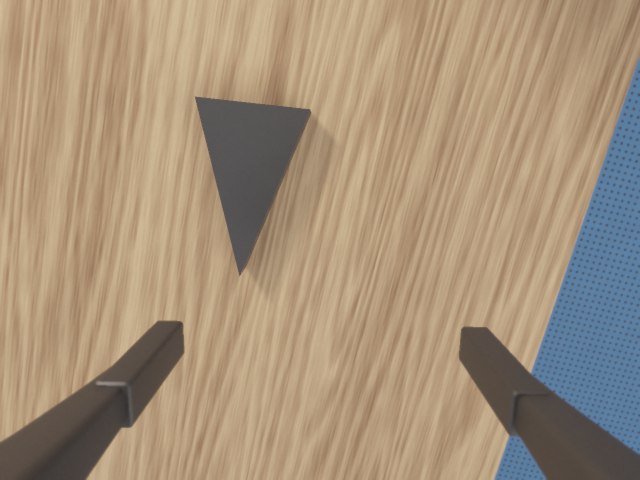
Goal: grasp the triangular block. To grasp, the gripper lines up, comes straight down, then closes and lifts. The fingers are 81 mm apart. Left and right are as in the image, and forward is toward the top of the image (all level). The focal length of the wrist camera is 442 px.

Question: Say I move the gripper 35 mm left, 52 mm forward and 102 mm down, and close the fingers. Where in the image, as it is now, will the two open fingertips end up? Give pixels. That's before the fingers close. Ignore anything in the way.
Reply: (173, 156) and (335, 159)

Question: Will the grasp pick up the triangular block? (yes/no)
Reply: yes

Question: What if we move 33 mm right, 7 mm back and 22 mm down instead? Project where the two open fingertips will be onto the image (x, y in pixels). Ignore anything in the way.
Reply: (299, 330) and (534, 335)

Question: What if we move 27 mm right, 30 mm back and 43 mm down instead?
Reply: (289, 363) and (490, 368)

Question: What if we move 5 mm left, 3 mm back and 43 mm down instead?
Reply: (205, 299) and (413, 303)

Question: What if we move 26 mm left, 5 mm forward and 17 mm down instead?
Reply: (120, 303) and (365, 308)
